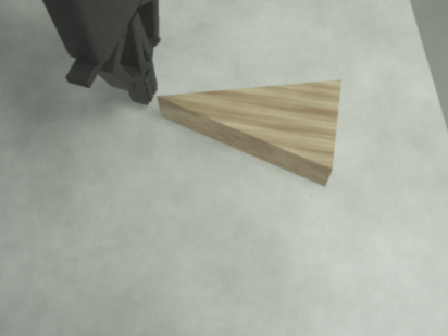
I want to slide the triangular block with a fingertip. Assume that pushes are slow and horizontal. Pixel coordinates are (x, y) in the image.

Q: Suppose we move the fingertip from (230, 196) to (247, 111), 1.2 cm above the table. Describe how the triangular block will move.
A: It slides, and turns clockwise by about 35° (seen from above).
